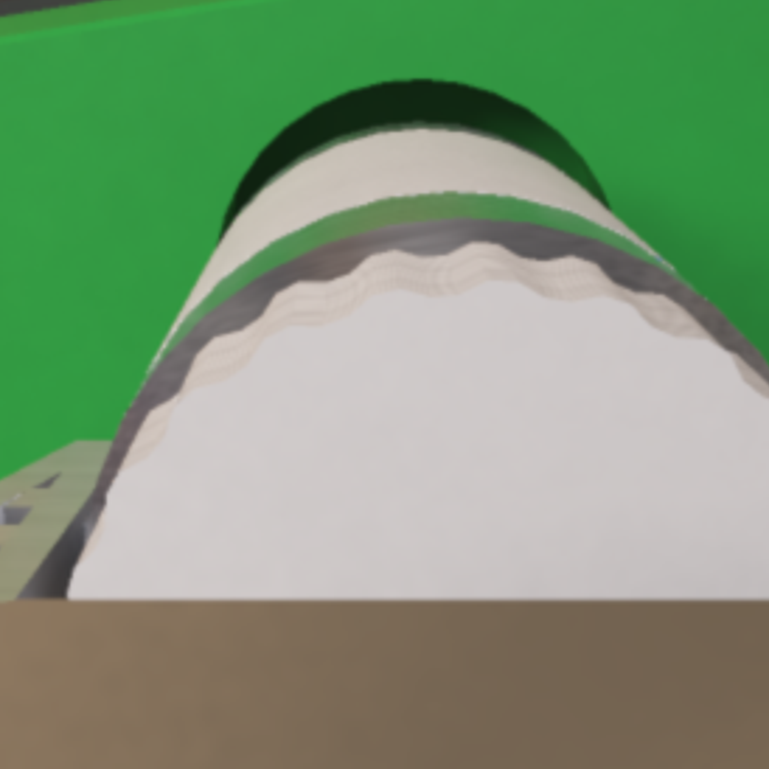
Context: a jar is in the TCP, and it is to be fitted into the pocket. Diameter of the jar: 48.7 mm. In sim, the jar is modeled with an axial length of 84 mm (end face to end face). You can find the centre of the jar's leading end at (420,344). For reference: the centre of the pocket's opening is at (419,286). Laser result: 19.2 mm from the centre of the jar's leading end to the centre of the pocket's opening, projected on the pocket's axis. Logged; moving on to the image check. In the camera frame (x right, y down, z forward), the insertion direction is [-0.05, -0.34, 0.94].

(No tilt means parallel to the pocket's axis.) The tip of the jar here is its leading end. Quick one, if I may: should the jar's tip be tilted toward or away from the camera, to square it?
Toward
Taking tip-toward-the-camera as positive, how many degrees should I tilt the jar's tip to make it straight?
4.4 degrees
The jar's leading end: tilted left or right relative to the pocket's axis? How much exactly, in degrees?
Left, 1.1°
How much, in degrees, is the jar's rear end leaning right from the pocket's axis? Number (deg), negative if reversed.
1.1
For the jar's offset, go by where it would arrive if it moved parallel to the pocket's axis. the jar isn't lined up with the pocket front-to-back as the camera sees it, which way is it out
back, away from the camera
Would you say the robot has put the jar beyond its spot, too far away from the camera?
Yes
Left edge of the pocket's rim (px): (216,306)
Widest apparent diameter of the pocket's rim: 408 px
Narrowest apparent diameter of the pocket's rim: 392 px
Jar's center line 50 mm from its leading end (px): (446,492)
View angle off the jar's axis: 13.5°
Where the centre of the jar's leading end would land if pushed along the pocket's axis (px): (416,297)
